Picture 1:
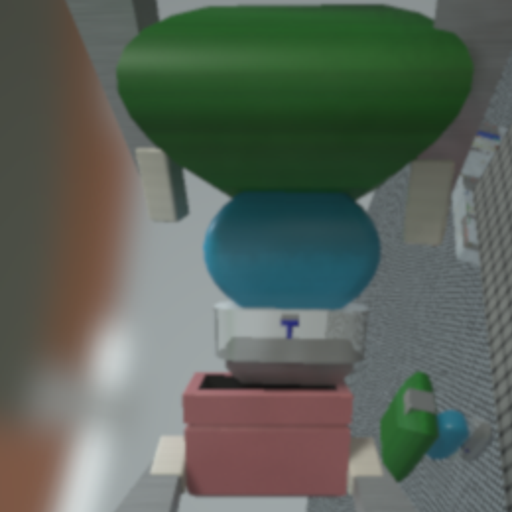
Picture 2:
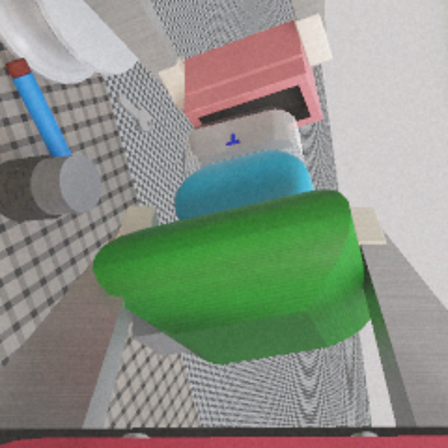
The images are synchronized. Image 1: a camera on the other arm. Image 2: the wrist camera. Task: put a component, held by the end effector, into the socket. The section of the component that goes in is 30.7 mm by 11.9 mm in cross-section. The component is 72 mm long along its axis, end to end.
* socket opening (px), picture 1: (267, 382)
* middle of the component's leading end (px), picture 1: (289, 379)
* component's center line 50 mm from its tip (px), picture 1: (294, 157)
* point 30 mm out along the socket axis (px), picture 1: (268, 257)
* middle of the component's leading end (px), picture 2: (240, 124)
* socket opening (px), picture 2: (255, 117)
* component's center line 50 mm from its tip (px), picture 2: (250, 261)
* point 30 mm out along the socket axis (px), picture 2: (262, 192)
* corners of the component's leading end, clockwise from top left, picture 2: (201, 124), (271, 105), (278, 124), (211, 141)
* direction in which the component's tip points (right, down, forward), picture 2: [-0.08, -0.83, 0.55]
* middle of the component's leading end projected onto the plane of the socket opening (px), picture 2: (240, 123)
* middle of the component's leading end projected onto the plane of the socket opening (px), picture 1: (289, 382)
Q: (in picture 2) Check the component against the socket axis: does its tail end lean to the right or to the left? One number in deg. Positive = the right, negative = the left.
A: 0.0
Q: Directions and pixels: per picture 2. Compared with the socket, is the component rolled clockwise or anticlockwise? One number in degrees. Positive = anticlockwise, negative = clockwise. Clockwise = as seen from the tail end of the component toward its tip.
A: -4.0
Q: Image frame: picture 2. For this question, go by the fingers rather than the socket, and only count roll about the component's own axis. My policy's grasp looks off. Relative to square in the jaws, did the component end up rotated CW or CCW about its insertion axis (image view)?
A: CCW
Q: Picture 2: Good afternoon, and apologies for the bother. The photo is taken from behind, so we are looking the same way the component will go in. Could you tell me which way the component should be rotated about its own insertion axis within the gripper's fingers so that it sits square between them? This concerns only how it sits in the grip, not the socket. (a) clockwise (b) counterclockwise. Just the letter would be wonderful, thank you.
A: a
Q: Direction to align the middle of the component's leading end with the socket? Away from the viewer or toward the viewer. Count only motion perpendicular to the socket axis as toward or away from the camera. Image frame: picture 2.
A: toward
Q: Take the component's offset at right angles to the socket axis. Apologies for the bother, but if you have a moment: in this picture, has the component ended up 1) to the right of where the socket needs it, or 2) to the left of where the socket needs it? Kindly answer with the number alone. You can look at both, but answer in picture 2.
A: 2
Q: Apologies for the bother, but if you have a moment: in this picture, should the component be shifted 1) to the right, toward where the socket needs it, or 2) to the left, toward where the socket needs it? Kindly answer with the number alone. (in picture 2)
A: 1
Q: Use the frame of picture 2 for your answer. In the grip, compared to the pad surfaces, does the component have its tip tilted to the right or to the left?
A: left
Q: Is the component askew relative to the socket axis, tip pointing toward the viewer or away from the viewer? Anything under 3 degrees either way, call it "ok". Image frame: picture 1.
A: ok
